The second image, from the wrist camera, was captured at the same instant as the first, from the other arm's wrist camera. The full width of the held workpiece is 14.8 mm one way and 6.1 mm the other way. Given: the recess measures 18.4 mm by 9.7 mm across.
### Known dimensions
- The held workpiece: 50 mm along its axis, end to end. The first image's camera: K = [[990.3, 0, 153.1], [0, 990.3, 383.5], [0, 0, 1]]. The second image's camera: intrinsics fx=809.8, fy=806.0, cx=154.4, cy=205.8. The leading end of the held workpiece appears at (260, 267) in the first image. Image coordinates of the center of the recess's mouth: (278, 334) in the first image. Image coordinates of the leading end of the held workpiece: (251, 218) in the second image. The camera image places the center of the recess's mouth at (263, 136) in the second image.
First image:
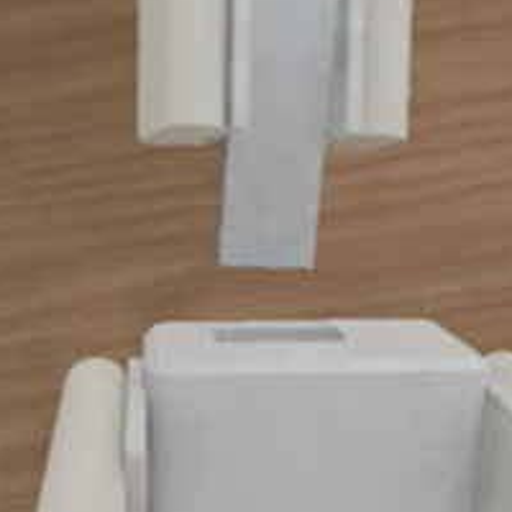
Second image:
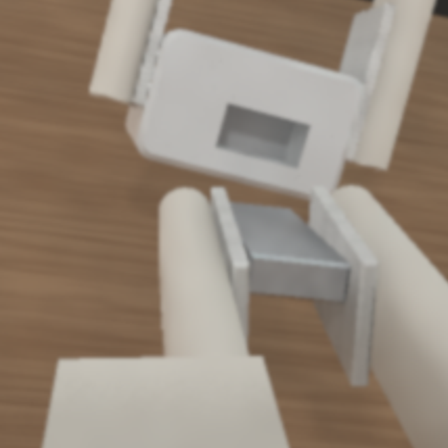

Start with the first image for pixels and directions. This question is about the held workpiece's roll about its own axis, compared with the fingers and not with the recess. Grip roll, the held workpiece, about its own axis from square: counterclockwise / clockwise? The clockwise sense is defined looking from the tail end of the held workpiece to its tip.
Clockwise

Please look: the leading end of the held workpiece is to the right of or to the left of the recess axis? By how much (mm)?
3 mm left

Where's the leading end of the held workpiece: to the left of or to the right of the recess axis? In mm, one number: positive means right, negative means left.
-3

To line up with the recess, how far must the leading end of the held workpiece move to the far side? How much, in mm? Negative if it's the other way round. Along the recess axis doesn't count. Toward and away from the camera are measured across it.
-16

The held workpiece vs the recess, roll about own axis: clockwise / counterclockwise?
Counterclockwise

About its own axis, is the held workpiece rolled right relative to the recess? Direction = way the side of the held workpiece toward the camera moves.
Yes

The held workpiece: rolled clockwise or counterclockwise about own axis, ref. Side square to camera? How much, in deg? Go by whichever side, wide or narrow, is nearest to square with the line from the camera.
16° counterclockwise
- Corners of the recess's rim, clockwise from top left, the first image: (211, 328), (336, 326), (349, 340), (216, 343)
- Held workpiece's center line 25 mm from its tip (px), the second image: (270, 243)
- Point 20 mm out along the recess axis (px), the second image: (286, 146)
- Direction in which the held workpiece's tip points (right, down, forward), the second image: [-0.02, -0.16, 0.99]
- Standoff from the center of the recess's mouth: 7 mm
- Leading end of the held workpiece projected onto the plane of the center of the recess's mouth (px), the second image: (244, 212)
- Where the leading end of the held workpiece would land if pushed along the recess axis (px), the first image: (260, 312)

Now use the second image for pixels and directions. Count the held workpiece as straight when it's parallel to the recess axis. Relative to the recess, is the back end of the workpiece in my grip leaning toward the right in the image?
No
